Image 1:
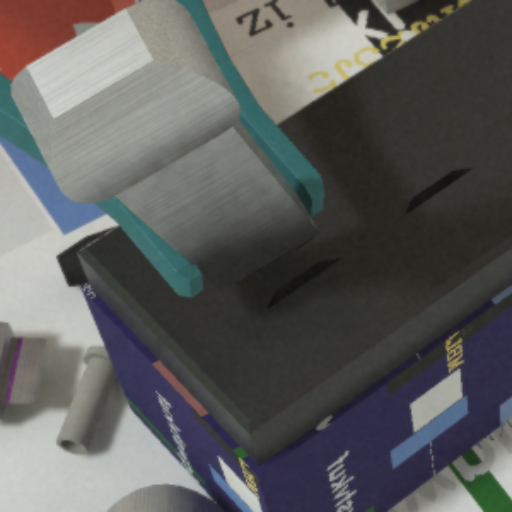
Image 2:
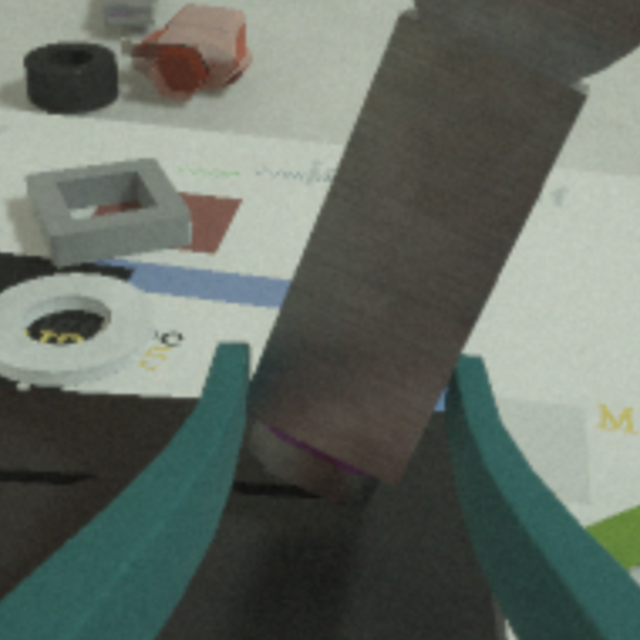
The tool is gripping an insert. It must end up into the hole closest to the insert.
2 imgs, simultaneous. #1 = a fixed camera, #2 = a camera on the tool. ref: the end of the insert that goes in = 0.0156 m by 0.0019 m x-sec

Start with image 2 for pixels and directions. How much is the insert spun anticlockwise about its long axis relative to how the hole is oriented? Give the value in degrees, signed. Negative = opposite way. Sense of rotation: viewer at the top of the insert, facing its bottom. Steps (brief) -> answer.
Across its bottom, its midline runs from x=247, y=457 to x=358, y=511
Matched to the hole, that would run from x=244, y=465 to x=360, y=502
So it's rolled about 14° clockwise
So: -14
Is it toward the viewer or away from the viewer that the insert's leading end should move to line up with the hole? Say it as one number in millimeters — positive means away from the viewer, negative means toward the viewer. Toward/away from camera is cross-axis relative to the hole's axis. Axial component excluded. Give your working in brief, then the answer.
Image 2: bottom at x=302, y=484, hole at x=284, y=490
Image 1: bottom at x=273, y=257, hole at x=301, y=279
Let g be the gap along the axis, d the offset away from image 2's camera, and s the offset to the right in image 2
s ≈ 2.1 mm
In image 2 it looks 0.8 mm out along the axis: 0.73 g + 0.68 d - 0.01 s = 0.8
In image 1 it looks 4.6 mm out along the axis: 0.61 g - 0.69 d - 0.4 s = 4.6
Solving: g = 4.6 mm, d = -3.8 mm
So: 3.8
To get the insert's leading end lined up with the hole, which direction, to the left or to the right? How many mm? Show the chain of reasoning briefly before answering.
Bottom at x=302, y=484, hole at x=284, y=490
Gap along the axis ≈ 4.7 mm
Pushed straight in, it lands at x=301, y=514
Its miss has a component of 18.1 px to the right
Scale that way ≈ 8.49 px/mm
Offset = 18.1 / 8.49 = 2.1 mm
So: 2.1 mm left
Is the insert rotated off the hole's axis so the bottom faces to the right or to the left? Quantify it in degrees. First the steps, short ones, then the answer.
Bottom at x=302, y=484
50 mm back along its center line: x=485, y=76
If it were straight, that would be at x=319, y=63
The difference has a component of 173.8 px to the right
At about 10.79 px/mm, that's 173.8 / 10.79 = 16.1 mm
Its top leans asin(16.1 / 50) = 19° that way, so its bottom points to the left
So: 19° left
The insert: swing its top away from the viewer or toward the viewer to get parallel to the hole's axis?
toward
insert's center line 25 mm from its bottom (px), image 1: x=225, y=206
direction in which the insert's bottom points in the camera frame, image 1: [0.12, 0.16, 0.98]
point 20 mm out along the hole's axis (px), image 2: x=287, y=354
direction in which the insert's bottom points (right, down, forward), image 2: [-0.36, 0.85, 0.38]
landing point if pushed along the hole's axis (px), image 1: x=277, y=273
